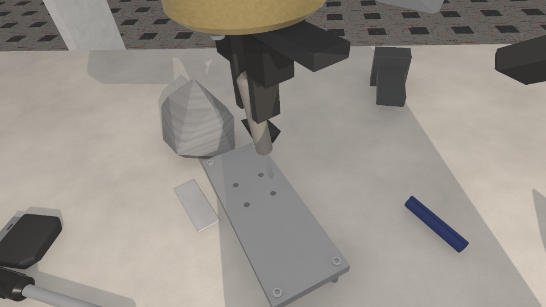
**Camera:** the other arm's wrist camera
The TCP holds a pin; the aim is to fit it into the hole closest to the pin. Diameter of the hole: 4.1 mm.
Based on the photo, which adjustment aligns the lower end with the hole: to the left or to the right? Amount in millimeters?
0.1 mm left
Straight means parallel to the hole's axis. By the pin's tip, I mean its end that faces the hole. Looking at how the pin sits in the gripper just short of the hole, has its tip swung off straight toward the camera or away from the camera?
Its tip has swung 8.4° away from the camera.
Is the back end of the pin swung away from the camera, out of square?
No
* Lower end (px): (271, 179)
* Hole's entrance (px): (273, 193)
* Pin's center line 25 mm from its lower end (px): (266, 156)
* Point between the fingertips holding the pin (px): (258, 110)
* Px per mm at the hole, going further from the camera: 1.1
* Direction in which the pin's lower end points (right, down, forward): [0.13, 0.61, 0.78]
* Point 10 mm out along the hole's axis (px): (272, 183)
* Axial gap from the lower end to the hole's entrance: 14.7 mm
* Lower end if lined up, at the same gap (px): (271, 179)
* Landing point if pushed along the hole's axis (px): (273, 193)
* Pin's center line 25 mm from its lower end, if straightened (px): (269, 151)
